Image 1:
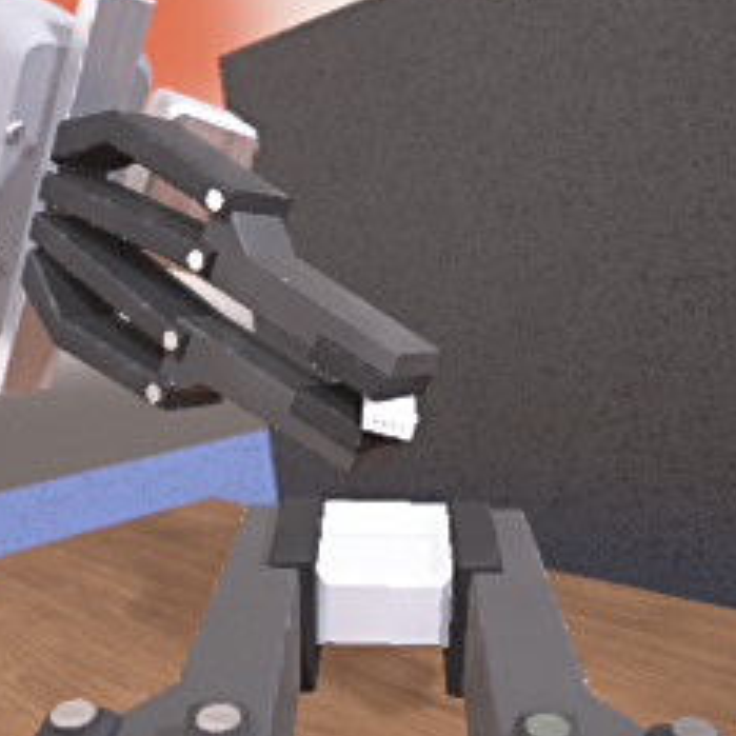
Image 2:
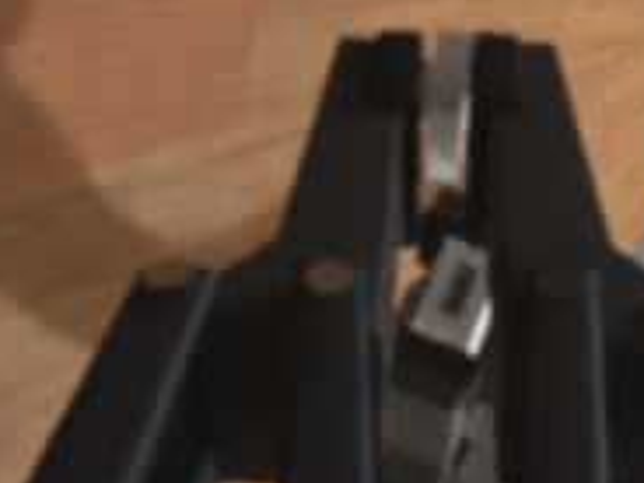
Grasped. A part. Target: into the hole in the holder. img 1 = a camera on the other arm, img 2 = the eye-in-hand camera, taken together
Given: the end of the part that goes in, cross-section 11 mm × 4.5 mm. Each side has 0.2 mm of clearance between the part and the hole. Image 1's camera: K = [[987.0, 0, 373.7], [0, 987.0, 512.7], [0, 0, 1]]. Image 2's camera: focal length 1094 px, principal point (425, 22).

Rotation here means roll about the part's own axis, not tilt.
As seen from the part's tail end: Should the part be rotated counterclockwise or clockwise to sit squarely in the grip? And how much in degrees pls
counterclockwise, 7 degrees
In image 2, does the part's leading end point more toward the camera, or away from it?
away
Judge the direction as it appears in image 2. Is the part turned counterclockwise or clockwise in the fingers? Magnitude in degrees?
clockwise, 7 degrees
